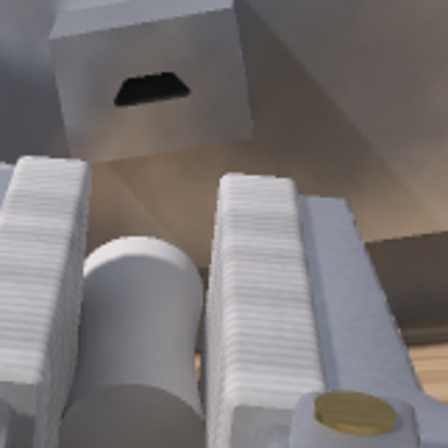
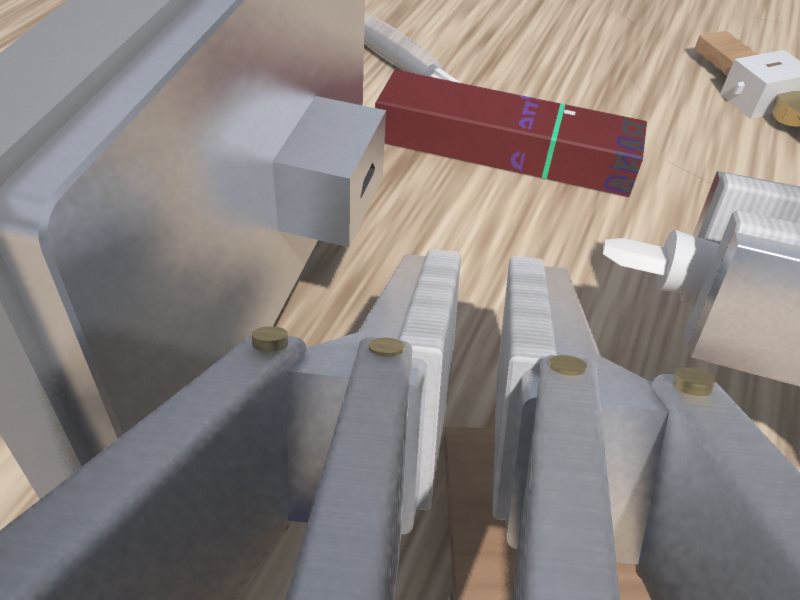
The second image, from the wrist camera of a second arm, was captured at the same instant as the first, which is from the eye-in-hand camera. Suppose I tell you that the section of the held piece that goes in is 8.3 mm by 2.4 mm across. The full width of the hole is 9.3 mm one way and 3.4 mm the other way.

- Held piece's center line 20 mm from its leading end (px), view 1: (136, 334)
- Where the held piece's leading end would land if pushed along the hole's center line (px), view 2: (367, 193)
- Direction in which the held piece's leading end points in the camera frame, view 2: [-0.97, -0.23, 0.11]
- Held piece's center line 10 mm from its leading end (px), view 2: (658, 258)

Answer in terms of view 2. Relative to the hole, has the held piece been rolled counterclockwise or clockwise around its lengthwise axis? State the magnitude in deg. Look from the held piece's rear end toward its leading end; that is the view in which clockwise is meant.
14° clockwise
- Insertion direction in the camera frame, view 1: [0.13, -0.36, 0.92]
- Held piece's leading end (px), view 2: (603, 245)

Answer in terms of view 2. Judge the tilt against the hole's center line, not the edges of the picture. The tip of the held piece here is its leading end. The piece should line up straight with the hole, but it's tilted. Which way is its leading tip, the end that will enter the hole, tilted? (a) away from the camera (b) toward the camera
b

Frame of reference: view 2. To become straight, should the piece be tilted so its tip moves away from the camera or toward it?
It should be tilted so its tip moves away from the camera.
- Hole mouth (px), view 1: (150, 88)
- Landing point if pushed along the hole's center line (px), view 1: (154, 116)

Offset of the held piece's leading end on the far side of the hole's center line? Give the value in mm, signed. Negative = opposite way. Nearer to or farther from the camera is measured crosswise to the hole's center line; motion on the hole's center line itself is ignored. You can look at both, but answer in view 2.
2.1

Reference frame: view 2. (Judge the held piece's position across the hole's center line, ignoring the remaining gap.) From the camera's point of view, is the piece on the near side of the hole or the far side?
The far side.
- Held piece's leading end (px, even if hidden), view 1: (140, 248)
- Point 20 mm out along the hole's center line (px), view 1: (145, 136)
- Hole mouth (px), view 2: (367, 178)

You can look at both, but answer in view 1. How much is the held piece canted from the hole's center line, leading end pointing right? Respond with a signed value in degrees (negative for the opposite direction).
-1

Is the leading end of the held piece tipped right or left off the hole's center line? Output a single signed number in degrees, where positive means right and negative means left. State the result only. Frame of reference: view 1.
-1
